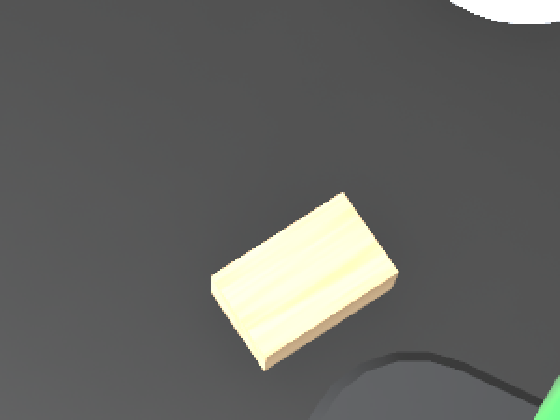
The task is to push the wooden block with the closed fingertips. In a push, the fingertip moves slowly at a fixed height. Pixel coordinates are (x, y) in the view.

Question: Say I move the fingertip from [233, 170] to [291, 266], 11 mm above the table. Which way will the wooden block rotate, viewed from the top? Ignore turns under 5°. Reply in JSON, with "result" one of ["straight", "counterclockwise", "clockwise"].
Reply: {"result": "straight"}

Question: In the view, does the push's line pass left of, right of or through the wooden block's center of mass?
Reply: Through it

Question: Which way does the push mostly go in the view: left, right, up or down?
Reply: down
